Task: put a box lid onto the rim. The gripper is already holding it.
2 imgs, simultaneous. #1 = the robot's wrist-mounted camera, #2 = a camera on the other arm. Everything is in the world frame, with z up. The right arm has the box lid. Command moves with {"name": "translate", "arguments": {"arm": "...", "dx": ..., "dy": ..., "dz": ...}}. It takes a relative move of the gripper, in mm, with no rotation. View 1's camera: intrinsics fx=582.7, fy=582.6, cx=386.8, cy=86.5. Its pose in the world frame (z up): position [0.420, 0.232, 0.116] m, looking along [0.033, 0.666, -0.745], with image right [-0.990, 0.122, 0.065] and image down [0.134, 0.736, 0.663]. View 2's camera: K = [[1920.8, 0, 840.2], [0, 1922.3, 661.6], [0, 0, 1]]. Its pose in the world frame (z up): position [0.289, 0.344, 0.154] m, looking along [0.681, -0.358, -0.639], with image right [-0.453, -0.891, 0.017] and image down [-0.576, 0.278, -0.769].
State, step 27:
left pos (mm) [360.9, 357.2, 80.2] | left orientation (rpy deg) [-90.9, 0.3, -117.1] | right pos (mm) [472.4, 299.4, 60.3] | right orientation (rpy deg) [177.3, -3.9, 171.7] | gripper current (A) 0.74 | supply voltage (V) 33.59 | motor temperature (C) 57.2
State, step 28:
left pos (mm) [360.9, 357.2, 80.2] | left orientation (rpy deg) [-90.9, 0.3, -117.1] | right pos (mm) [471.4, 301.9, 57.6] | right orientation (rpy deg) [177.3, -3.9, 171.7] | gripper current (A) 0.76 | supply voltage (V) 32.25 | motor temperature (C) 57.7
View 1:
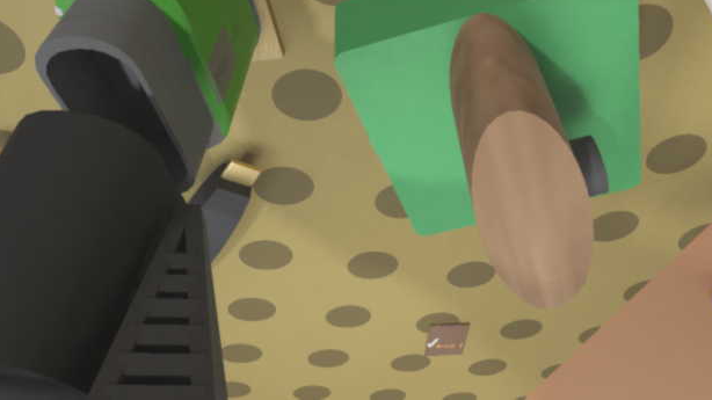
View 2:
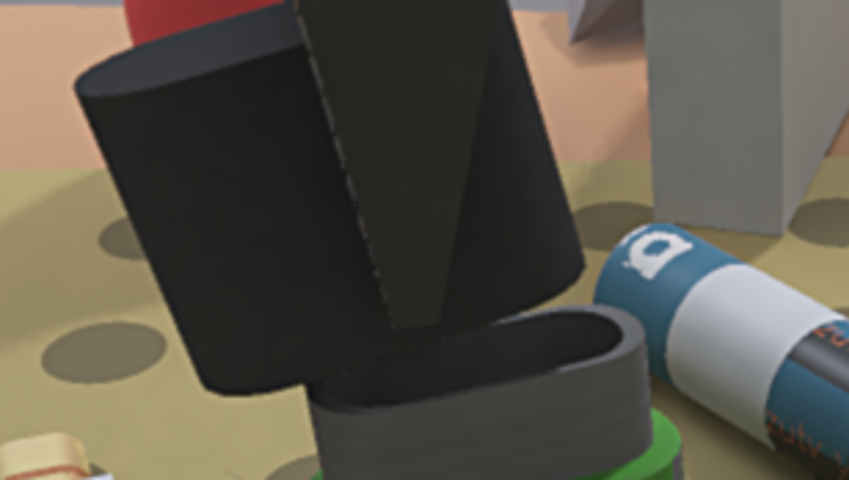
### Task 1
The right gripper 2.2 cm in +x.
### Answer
{"name": "translate", "arguments": {"arm": "right", "dx": 22.0, "dy": 0.0, "dz": 0.0}}
